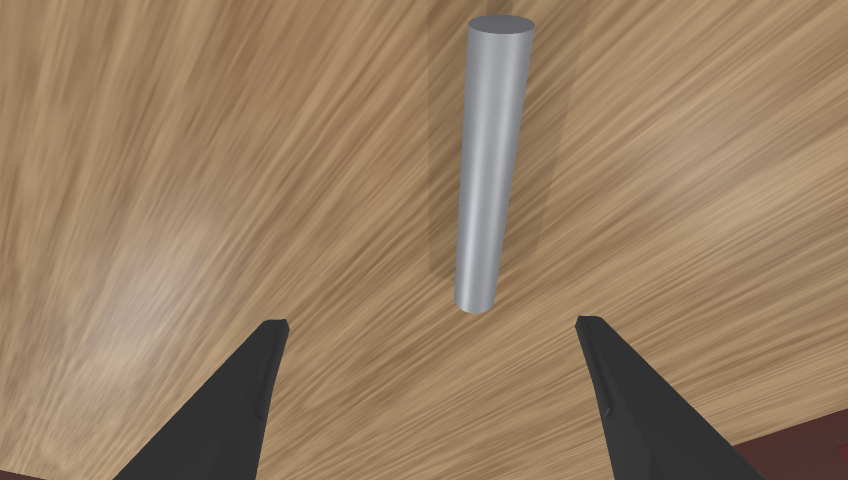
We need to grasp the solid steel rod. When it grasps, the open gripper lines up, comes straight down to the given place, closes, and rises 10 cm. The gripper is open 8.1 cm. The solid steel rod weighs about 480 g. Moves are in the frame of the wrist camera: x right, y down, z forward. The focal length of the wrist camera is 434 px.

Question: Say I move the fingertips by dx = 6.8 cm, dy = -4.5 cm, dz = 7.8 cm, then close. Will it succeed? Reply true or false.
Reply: false

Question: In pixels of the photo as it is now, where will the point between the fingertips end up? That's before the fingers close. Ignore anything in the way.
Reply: (576, 191)

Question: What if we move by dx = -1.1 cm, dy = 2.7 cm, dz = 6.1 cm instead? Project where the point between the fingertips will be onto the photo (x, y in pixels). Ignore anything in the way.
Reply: (403, 357)

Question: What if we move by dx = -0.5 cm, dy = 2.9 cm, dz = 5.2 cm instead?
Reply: (416, 368)

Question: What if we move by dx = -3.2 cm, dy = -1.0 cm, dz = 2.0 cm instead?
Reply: (332, 281)

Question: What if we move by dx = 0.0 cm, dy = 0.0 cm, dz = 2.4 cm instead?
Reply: (430, 308)

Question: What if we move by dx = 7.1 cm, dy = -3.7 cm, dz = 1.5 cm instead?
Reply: (656, 195)

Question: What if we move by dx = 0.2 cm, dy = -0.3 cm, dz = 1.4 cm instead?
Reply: (435, 302)

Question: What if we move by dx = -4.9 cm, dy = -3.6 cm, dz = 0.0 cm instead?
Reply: (258, 194)

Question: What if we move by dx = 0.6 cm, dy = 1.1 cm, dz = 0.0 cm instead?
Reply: (451, 361)
